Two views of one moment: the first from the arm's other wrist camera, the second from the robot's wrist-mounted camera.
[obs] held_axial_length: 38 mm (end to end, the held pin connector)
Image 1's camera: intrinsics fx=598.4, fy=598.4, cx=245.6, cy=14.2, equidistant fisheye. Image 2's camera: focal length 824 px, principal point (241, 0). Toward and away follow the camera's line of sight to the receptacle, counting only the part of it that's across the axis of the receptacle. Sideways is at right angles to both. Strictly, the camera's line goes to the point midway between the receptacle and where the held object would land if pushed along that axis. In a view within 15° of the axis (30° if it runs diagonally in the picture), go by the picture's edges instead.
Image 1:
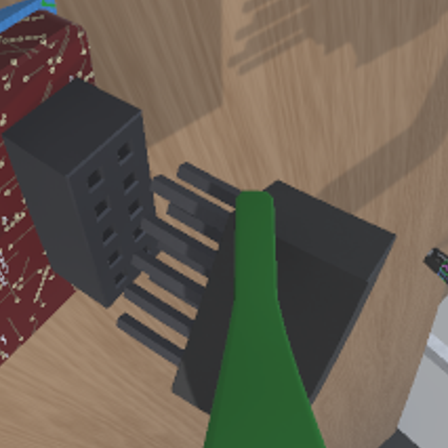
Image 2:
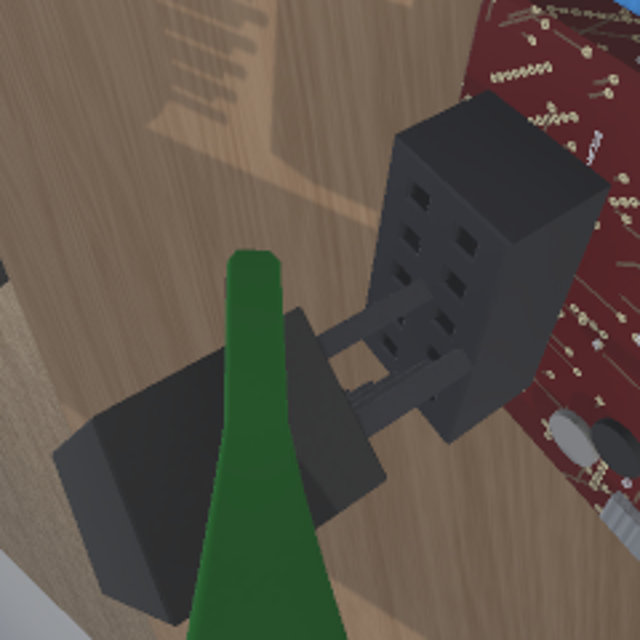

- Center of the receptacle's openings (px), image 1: (123, 220)
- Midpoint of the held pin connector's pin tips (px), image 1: (149, 248)
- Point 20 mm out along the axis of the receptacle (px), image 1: (208, 270)
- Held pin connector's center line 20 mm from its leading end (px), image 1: (242, 302)
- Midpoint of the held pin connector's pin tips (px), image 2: (382, 350)
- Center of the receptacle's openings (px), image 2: (421, 299)
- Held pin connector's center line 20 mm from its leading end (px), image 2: (247, 431)
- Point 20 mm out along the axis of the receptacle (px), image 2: (296, 375)
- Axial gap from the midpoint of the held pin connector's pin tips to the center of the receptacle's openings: 8.6 mm
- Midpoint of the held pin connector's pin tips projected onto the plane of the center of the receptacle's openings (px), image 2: (433, 318)
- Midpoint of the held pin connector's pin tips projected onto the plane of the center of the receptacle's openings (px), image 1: (113, 226)
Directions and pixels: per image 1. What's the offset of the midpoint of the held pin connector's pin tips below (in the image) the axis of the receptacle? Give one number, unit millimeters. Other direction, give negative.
1.9
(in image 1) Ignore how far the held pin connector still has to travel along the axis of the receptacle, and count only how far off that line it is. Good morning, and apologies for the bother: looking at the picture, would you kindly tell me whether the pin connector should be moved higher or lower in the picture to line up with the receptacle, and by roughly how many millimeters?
Higher, by 1.9 mm
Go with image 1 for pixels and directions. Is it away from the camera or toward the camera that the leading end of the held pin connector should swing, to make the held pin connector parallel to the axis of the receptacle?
Away
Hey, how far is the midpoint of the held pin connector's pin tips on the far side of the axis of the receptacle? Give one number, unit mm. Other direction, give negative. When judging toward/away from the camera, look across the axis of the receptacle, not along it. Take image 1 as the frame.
-1.9
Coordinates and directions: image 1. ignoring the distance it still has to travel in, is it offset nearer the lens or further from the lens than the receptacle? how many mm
nearer the lens, 1.9 mm
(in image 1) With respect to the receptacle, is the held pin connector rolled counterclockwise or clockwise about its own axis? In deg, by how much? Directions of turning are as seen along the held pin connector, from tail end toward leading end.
Clockwise, 26°
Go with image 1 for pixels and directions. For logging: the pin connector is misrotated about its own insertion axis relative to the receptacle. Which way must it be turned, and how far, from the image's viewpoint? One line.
counterclockwise 26 degrees
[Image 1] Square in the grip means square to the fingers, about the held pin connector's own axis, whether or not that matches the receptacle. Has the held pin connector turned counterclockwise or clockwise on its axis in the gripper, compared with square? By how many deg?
Clockwise, 26°
